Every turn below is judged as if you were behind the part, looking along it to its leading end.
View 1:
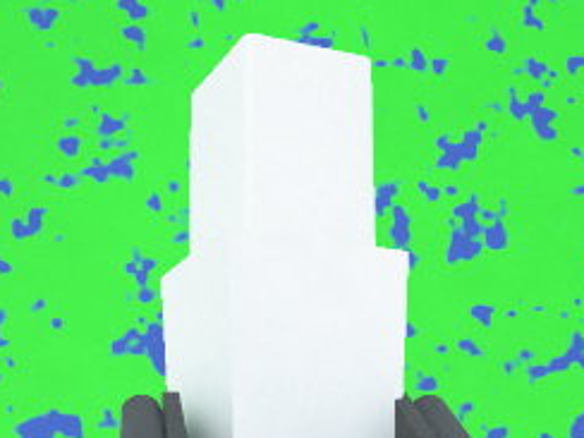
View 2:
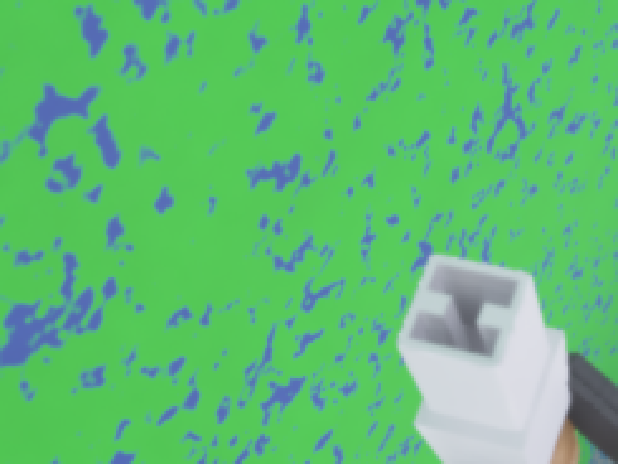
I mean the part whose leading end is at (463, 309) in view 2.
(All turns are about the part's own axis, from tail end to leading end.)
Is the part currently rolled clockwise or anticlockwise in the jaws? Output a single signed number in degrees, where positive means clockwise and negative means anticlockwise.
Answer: 18.1
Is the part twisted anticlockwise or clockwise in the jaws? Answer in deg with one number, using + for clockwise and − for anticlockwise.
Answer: 18.1
